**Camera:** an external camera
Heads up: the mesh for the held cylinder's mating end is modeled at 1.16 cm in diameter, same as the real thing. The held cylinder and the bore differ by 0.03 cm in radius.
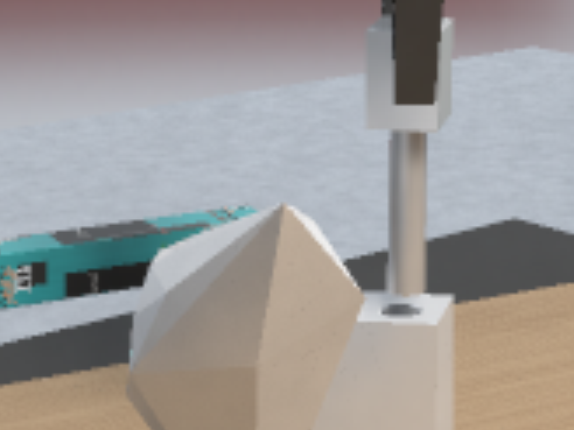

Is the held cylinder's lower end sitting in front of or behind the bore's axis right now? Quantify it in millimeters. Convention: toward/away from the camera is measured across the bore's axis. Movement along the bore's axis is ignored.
Hard to tell from this view: somewhere between 8.0 mm in front and 7.0 mm behind. I'd look again from closer, or from another side.
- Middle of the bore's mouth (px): [401, 310]
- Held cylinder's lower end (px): [406, 289]
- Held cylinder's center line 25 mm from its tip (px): [407, 211]
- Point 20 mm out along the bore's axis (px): [401, 246]
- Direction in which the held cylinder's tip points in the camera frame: [-0.03, 0.99, 0.16]
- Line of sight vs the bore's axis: 72.6°
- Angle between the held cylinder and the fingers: 0.0°
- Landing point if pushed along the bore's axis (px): [406, 309]
